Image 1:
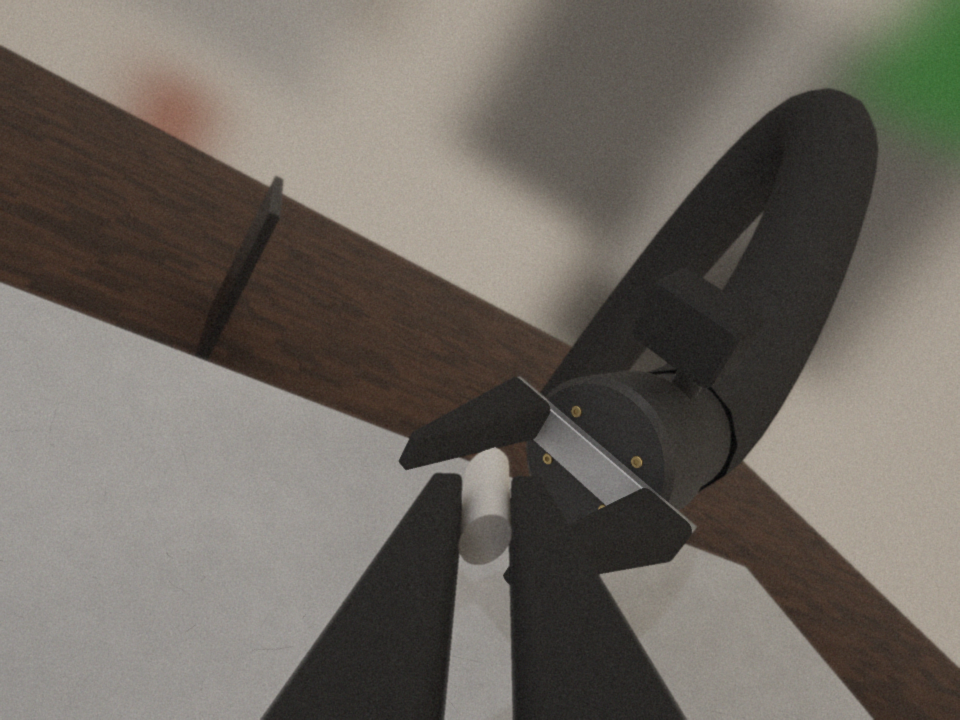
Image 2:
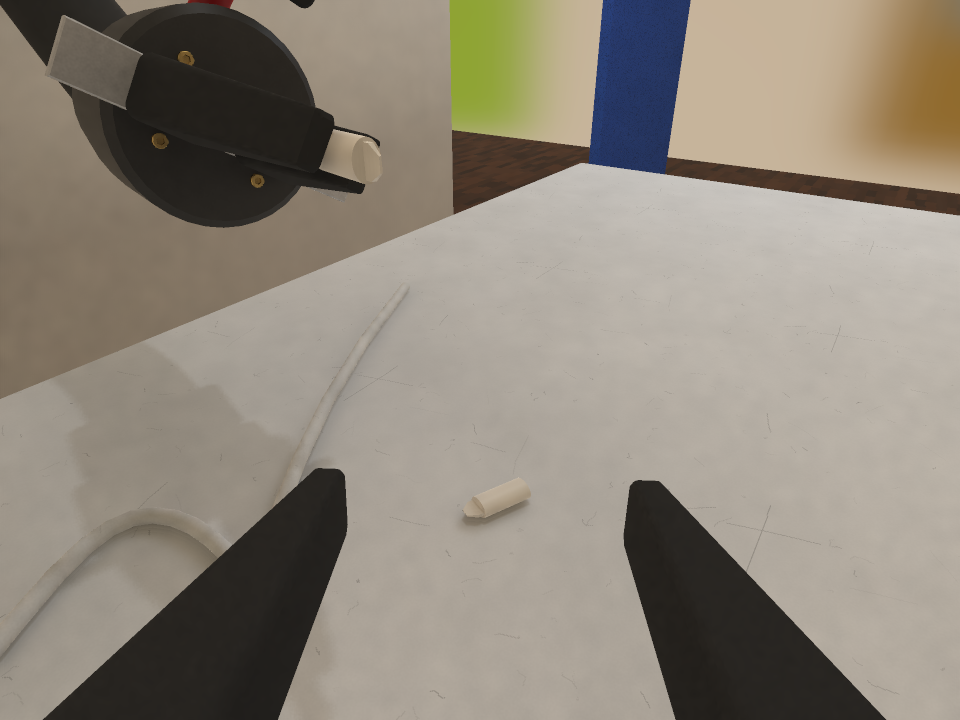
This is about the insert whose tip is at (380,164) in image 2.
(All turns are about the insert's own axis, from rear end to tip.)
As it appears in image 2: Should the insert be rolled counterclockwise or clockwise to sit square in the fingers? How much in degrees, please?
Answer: 30.2 degrees clockwise
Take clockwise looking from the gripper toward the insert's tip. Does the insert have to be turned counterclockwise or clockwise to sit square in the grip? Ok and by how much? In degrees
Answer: 30.2 degrees counterclockwise
